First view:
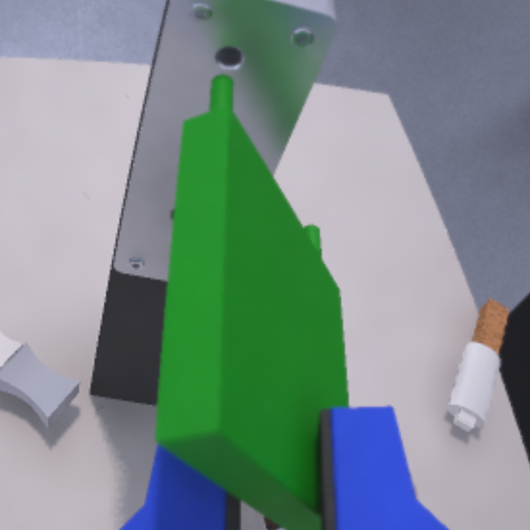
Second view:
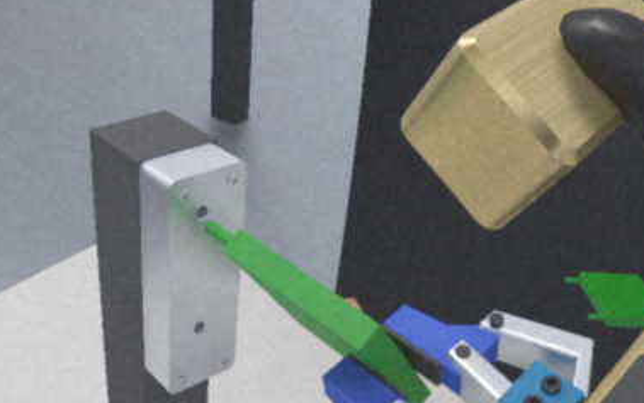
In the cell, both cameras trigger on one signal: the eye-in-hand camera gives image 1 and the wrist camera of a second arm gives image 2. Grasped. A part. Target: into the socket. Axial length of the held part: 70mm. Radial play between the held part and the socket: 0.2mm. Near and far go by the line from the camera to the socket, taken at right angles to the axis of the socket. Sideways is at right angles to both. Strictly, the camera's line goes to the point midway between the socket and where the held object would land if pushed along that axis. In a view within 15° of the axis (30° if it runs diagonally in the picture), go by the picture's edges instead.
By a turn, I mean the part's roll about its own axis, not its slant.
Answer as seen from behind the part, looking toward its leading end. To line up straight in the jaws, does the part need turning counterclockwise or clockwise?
Clockwise
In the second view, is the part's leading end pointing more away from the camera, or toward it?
Away
